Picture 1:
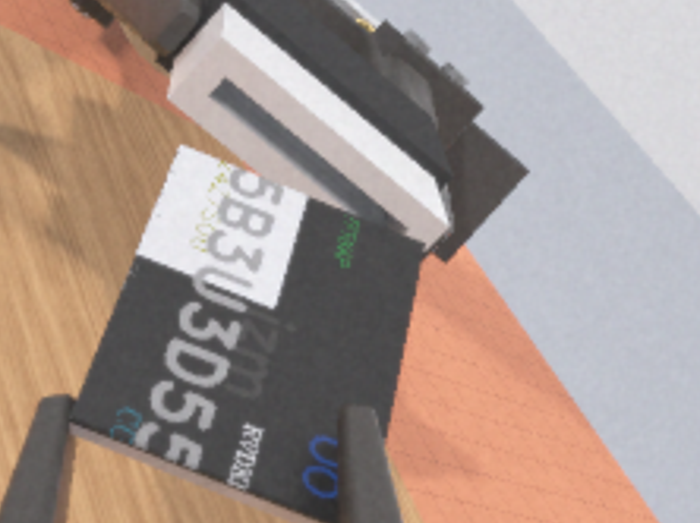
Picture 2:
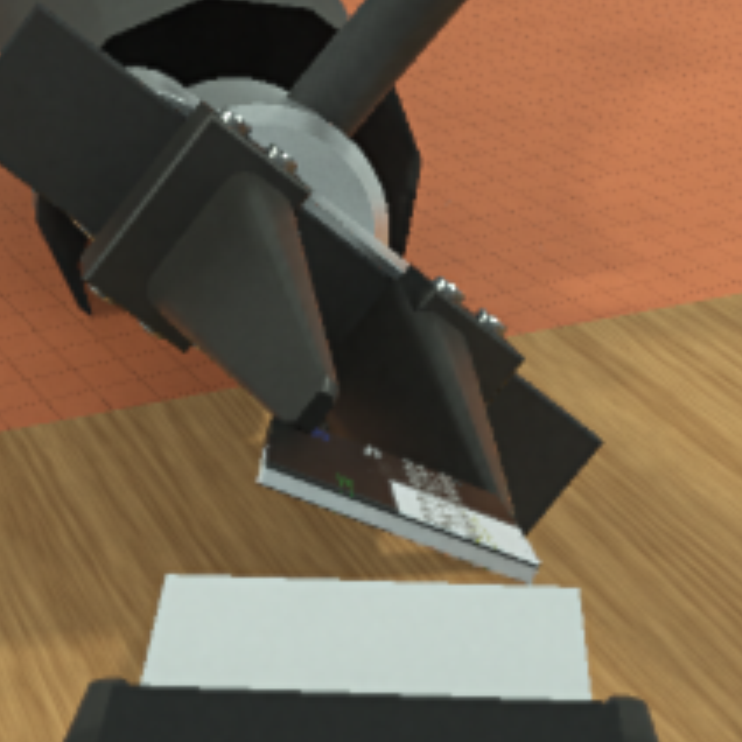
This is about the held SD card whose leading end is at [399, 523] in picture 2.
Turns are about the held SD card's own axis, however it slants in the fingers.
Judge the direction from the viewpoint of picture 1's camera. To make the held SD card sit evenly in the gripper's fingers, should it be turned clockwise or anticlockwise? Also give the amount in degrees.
17° anticlockwise

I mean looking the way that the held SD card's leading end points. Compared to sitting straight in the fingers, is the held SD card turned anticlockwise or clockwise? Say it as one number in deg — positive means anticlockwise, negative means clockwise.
-17
